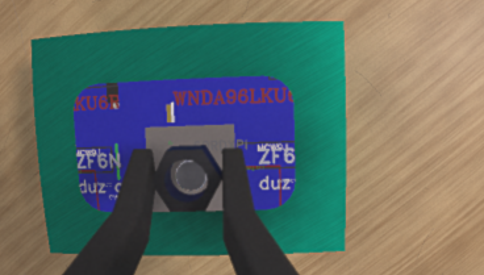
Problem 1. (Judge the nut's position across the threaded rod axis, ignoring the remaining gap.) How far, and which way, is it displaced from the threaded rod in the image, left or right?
2.2 mm right
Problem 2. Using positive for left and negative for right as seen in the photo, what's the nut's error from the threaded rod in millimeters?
-2.2 mm
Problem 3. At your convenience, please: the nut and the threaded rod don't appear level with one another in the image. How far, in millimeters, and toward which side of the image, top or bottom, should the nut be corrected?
Toward the bottom, 3.5 mm
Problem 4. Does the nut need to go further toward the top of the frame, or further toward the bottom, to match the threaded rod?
Further toward the bottom
